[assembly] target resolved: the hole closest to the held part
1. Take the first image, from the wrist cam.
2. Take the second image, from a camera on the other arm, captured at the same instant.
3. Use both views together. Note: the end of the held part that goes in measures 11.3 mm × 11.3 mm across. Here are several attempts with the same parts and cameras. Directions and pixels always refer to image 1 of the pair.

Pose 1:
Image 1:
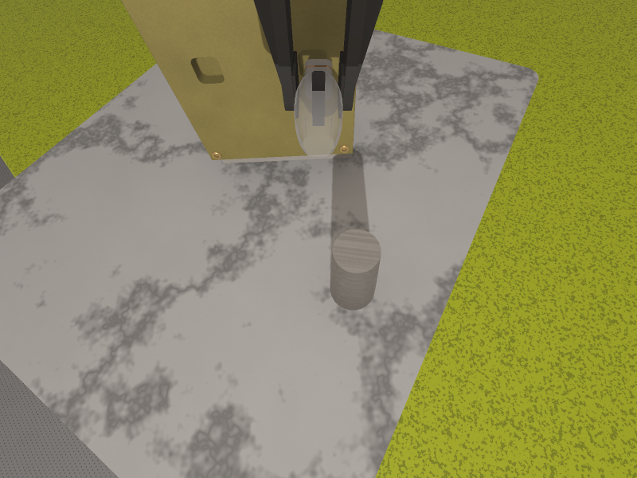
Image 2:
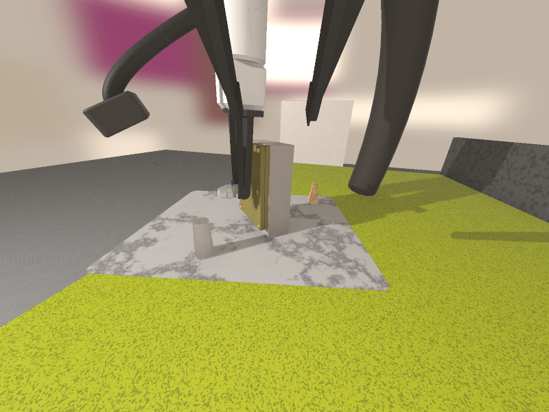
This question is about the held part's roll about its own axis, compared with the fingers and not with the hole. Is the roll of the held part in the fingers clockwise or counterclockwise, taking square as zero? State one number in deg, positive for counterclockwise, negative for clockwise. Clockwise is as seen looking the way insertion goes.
0
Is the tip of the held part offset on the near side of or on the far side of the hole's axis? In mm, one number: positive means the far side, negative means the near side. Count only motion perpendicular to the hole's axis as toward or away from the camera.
-3.8
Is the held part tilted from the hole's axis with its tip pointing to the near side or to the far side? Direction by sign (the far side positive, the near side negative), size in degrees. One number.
0
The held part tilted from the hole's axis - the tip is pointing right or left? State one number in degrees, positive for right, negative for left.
0
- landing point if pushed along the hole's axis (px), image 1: (318, 56)
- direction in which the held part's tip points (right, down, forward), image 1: [0.00, -0.89, 0.45]

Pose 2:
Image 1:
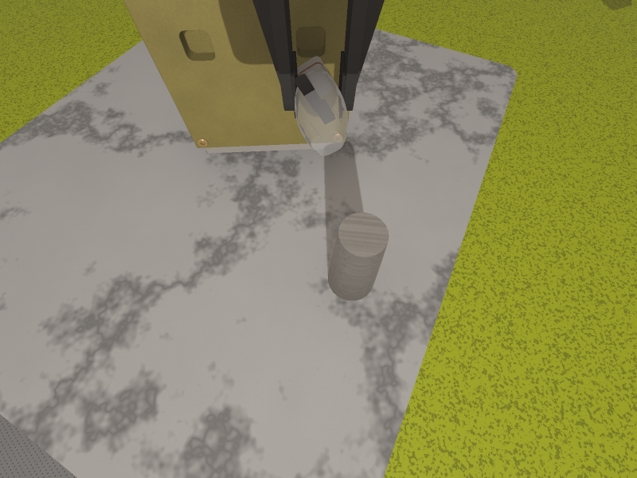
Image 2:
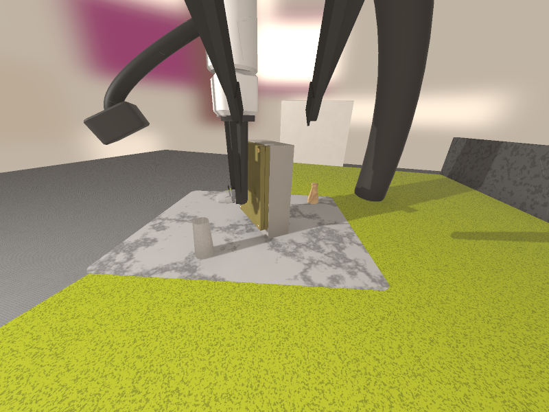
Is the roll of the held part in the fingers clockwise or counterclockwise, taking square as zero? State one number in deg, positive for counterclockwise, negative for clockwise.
29
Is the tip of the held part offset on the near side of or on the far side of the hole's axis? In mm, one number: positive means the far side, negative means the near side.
4.3
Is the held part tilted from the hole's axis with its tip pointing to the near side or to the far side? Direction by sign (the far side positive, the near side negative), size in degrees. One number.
1
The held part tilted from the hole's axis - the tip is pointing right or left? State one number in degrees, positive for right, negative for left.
-4
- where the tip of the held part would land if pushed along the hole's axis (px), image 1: (311, 53)
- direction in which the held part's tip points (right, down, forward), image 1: [-0.13, -0.87, 0.47]

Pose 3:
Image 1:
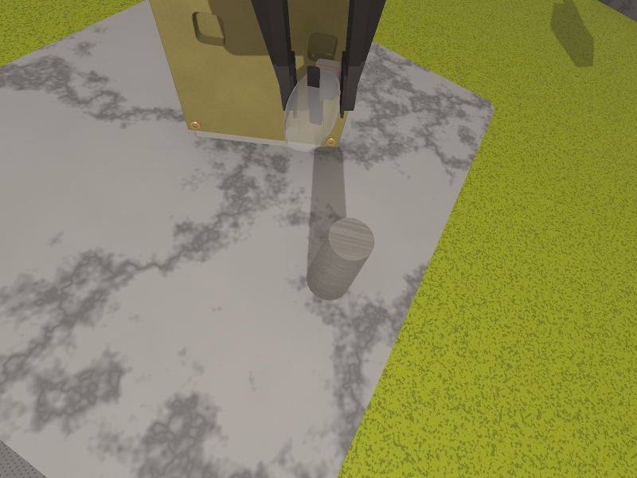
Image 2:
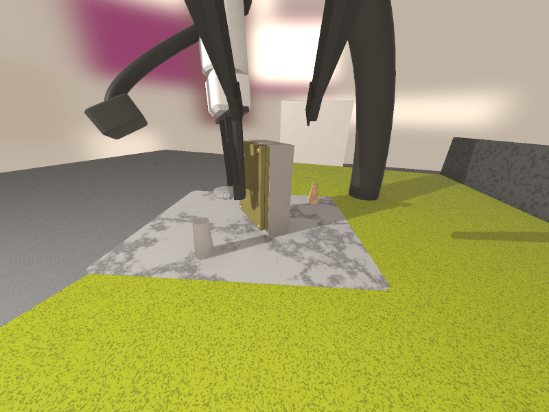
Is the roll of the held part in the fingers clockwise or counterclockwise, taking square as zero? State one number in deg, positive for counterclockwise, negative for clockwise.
0
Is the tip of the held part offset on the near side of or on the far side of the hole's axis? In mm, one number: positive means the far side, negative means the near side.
0.7
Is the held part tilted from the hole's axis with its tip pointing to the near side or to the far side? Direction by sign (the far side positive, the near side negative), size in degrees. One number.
3
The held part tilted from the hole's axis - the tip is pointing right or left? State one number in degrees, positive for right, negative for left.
15
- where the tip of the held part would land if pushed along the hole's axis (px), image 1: (328, 50)
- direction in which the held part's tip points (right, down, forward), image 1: [0.27, -0.84, 0.48]

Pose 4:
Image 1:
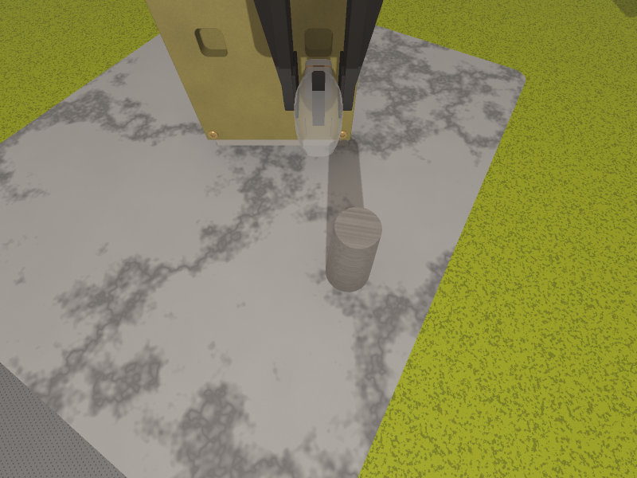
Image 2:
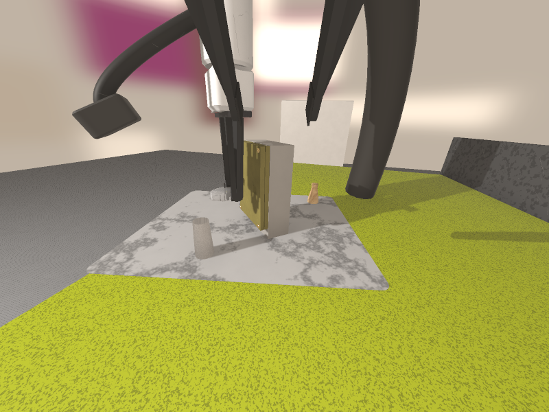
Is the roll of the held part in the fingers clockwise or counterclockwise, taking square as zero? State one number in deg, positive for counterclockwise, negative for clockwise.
0
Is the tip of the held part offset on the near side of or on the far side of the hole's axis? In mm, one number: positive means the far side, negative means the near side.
0.0
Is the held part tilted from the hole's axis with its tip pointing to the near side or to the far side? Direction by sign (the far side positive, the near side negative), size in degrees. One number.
0
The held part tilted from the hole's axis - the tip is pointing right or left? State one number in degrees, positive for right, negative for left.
0
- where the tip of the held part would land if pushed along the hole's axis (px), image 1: (318, 43)
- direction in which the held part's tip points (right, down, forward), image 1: [0.00, -0.89, 0.45]
